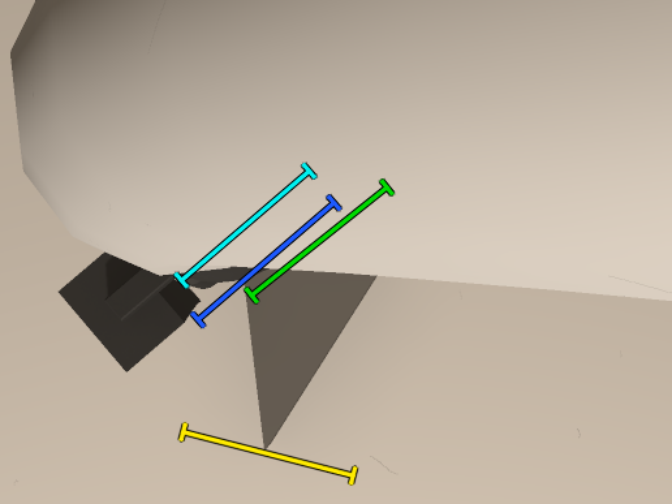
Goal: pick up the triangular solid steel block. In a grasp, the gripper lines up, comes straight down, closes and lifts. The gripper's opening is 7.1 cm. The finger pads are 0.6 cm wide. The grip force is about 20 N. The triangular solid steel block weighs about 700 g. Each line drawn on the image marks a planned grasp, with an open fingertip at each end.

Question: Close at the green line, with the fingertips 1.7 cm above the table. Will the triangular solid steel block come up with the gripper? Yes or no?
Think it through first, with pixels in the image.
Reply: Open fingertips: (251, 295) and (386, 187)
Way in: a finger hits the triangular solid steel block at (246, 302).
Answer: No
